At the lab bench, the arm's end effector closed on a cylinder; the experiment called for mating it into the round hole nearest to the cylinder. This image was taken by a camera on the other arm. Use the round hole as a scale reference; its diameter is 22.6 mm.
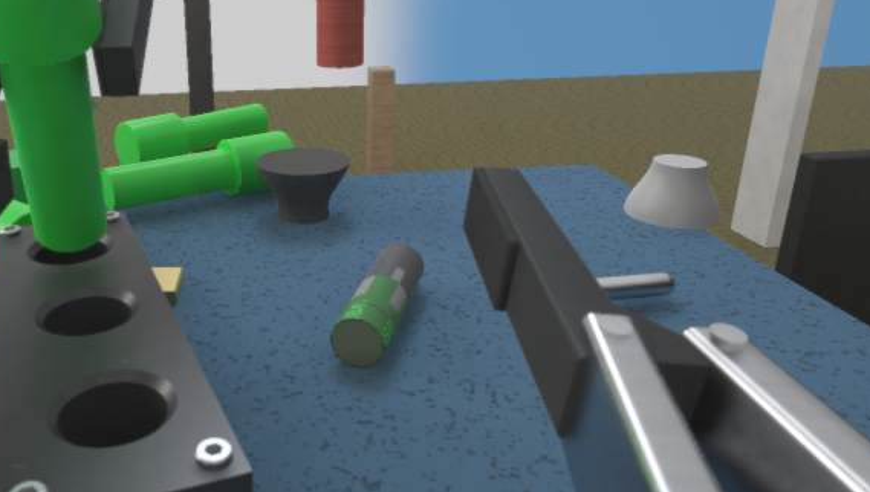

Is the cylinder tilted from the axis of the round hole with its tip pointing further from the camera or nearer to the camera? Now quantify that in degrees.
24° further
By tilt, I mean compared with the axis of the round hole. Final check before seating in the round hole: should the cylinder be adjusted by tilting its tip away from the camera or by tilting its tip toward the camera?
It should be adjusted by tilting its tip 24° toward the camera.
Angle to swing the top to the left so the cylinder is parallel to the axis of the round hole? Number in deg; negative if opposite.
-2
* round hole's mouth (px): (70, 247)
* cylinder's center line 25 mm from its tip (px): (60, 164)
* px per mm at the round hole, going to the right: 3.3
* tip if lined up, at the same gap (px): (68, 227)
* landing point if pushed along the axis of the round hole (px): (73, 245)
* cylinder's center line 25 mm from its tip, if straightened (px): (62, 148)
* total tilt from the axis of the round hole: 24°
